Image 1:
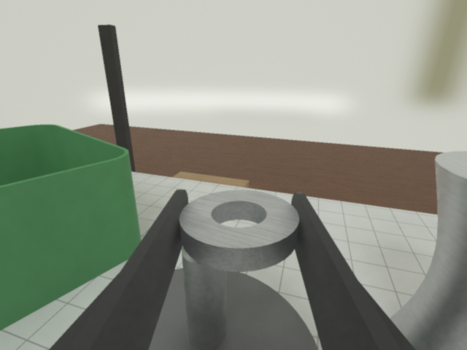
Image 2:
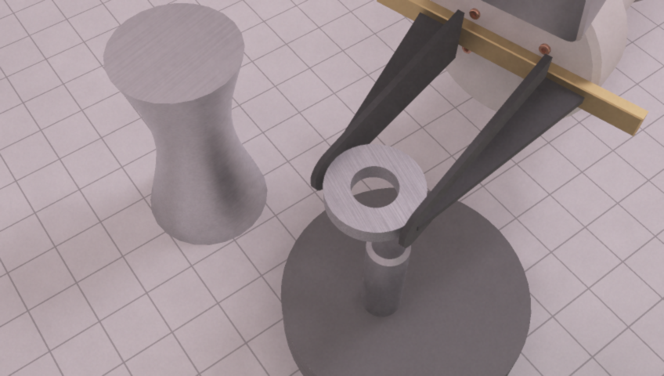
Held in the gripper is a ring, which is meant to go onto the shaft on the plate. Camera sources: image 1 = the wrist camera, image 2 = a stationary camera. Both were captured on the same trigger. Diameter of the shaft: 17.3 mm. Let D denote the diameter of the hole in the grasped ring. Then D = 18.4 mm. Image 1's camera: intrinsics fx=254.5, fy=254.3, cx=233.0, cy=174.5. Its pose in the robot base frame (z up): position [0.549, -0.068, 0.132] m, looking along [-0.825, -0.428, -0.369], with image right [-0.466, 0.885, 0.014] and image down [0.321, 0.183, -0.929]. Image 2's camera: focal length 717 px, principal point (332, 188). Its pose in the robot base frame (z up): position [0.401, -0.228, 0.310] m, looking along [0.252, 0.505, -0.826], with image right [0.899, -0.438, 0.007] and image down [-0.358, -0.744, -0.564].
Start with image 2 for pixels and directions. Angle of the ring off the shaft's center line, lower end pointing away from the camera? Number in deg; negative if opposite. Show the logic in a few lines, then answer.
If it were straight, the ring would be seen about 34° from end-on
It's seen about 31° from end-on
Its tail end leans 34 - 31 = 3° towards the camera, so its lower end points away from the camera
Answer: 3
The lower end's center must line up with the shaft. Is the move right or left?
right
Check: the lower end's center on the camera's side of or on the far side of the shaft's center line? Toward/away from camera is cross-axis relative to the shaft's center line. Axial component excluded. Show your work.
Image 2: lower end at (373, 197), shaft at (388, 243)
Image 1: lower end at (239, 233), shaft at (204, 244)
Let g be the gap along the axis, d the offset away from image 2's camera, and s the offset to the right in image 2
s ≈ -7.8 mm
In image 2 it looks 16.6 mm out along the axis: 0.5 g + 0.86 d + 0.02 s = 16.6
In image 1 it looks 2.9 mm out along the axis: 0.8 g - 0.56 d - 0.21 s = 2.9
Solving: g = 10.8 mm, d = 13.2 mm
Answer: far side
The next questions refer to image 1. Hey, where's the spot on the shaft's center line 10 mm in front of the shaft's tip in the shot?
(203, 222)
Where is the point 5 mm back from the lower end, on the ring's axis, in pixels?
(238, 220)
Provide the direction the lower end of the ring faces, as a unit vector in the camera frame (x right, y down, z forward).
[0.01, 0.94, 0.33]
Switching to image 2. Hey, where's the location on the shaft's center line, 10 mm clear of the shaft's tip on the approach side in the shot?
(390, 230)
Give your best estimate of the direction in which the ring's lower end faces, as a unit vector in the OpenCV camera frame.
[0.00, 0.53, 0.85]
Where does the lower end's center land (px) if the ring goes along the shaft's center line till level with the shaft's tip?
(372, 212)
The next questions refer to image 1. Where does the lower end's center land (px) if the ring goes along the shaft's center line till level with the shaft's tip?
(238, 258)
